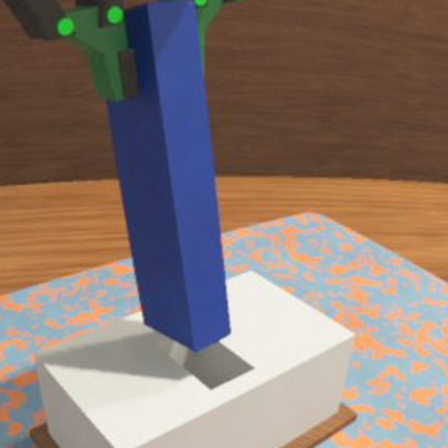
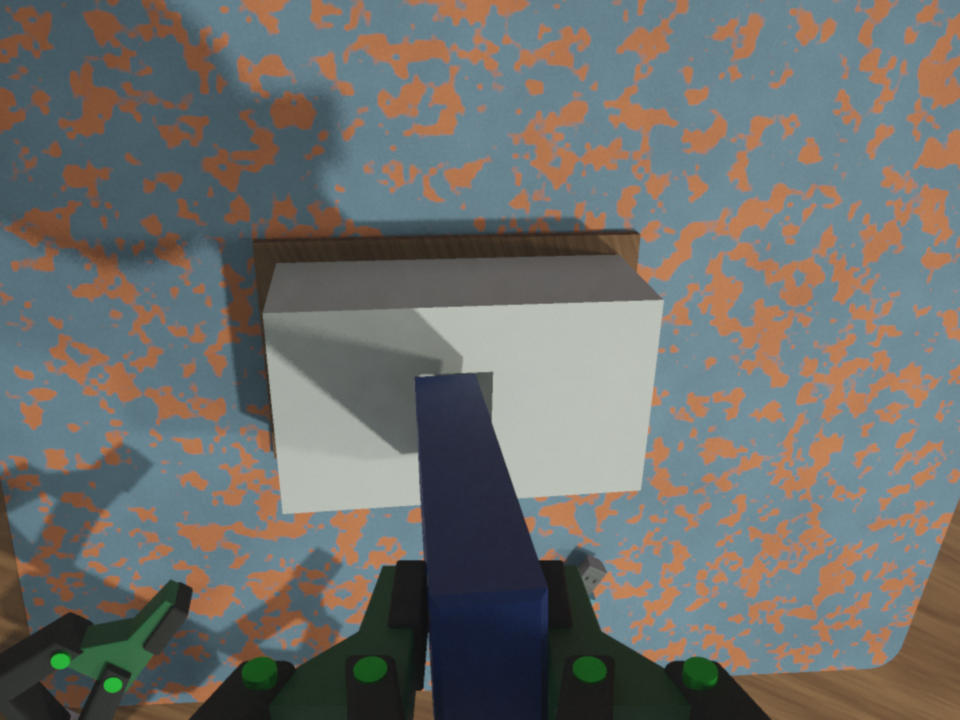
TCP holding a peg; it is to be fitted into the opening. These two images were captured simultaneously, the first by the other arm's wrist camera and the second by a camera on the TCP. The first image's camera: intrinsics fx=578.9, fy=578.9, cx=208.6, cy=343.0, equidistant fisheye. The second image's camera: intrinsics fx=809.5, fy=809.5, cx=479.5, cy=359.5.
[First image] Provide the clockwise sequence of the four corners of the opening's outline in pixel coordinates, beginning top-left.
(151, 341), (195, 323), (255, 368), (210, 390)

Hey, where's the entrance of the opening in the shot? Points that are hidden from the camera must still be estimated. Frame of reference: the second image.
(456, 429)

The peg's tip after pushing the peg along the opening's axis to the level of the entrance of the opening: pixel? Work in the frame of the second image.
(443, 413)

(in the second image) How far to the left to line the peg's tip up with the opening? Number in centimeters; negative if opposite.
-0.25

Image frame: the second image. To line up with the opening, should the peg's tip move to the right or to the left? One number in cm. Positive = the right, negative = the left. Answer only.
0.25

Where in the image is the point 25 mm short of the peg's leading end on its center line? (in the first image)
(177, 267)

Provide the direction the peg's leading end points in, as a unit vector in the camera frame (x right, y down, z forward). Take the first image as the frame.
[0.11, 0.87, 0.49]

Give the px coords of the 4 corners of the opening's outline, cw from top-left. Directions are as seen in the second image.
(419, 374), (493, 371), (490, 479), (420, 483)

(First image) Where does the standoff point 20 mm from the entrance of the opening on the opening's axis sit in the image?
(204, 307)

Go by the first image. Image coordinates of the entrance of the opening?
(202, 354)

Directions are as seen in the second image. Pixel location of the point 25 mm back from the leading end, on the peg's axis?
(452, 463)

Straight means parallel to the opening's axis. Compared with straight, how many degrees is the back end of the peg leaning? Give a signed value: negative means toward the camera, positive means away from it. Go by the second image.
-10°

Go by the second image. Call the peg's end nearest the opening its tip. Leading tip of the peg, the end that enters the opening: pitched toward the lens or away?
Away

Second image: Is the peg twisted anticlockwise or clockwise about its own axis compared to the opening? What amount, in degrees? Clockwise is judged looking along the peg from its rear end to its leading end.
anticlockwise, 1°

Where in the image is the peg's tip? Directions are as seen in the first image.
(186, 331)

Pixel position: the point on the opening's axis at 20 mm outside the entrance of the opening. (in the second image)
(464, 466)

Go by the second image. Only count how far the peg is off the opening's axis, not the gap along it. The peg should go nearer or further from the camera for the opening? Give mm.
Further, 5.7 mm.

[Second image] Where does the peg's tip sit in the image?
(446, 428)

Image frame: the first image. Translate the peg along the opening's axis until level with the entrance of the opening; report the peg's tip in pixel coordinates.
(186, 351)

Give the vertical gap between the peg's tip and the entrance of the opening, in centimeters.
0.86 cm

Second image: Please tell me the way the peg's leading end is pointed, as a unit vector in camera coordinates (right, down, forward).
[-0.10, -0.25, 0.96]
